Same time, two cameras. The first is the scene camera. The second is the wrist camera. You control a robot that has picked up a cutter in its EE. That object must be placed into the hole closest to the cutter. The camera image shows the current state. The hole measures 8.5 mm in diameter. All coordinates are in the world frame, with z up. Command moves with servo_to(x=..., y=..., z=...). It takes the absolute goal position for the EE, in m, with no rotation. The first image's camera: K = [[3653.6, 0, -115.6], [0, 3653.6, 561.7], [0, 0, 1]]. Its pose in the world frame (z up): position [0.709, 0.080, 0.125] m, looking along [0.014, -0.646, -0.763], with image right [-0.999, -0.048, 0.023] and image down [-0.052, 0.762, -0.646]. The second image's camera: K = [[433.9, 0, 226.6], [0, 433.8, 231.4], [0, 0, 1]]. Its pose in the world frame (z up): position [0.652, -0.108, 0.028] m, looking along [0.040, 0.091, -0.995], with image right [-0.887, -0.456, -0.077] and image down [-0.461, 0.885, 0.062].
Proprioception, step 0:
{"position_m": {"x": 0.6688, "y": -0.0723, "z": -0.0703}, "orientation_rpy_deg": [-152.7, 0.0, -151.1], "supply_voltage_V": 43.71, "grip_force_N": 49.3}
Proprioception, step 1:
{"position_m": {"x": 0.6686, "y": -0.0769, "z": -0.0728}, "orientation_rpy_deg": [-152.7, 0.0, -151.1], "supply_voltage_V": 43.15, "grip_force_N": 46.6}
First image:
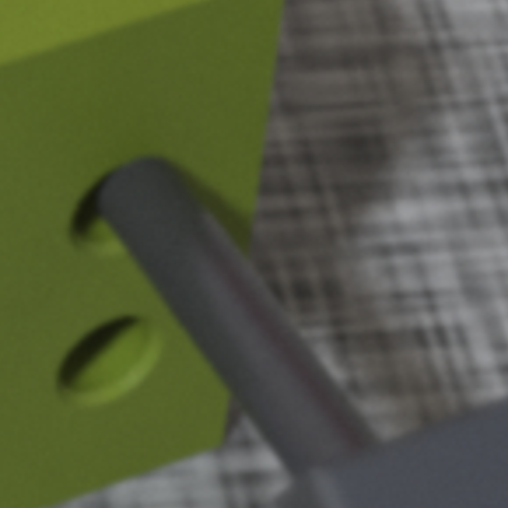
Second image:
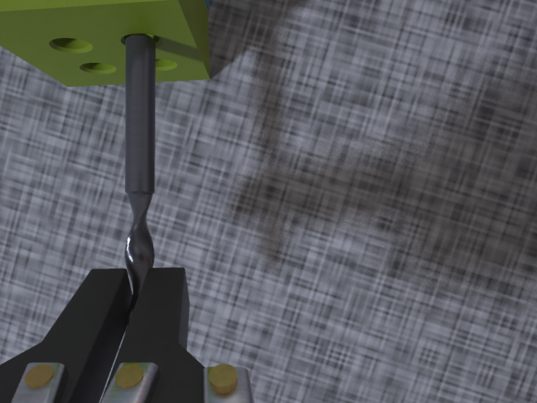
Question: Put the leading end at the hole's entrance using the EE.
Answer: servo_to(x=0.6691, y=-0.0770, z=-0.0754)
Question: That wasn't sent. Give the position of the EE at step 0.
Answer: {"x": 0.6688, "y": -0.0723, "z": -0.0703}
